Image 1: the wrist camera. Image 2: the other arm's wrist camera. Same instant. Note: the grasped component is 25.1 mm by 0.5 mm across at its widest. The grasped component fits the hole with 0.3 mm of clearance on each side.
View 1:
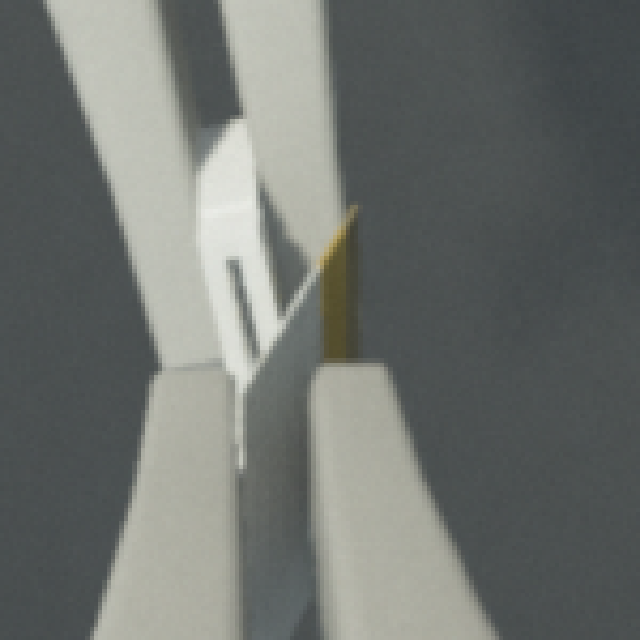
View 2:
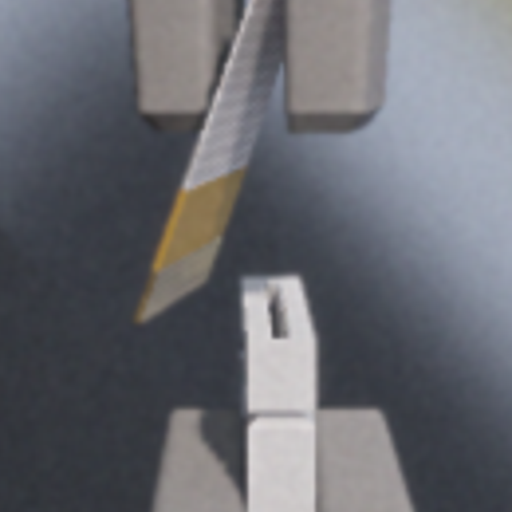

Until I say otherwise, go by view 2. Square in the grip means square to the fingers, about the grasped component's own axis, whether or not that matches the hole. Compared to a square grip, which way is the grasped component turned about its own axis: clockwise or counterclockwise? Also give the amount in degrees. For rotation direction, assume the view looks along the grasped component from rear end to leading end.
0°
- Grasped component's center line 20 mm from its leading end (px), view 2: (260, 52)

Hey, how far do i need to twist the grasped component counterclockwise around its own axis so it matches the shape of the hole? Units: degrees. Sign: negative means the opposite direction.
11
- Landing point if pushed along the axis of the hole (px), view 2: (172, 315)

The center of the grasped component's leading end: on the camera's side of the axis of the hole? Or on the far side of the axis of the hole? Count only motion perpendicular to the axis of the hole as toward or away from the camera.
Camera's side

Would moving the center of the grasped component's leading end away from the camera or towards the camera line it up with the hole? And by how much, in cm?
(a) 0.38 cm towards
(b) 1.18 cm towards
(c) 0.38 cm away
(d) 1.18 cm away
c
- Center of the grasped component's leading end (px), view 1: (357, 351)

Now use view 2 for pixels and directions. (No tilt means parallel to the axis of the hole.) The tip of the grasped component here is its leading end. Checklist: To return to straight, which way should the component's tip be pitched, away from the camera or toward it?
The tip should be pitched 2° toward the camera.

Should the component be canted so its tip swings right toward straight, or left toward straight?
Right

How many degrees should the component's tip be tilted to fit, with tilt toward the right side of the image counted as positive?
20°
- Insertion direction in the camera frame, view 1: [-0.03, -0.24, 0.97]
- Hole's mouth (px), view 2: (275, 306)
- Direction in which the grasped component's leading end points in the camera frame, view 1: [0.31, -0.26, 0.92]
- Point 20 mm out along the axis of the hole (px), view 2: (274, 49)
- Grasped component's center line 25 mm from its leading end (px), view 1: (257, 534)
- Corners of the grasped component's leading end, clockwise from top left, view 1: (353, 211), (359, 212), (362, 487), (356, 486)
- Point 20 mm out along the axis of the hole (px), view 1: (276, 552)
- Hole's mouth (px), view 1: (267, 407)
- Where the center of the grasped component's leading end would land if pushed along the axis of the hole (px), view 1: (356, 344)
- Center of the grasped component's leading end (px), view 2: (172, 300)

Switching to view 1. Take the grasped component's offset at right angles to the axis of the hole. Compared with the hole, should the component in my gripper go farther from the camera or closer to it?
It should go farther from the camera.

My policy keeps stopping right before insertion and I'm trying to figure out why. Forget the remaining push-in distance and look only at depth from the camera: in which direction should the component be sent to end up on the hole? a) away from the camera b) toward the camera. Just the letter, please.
a
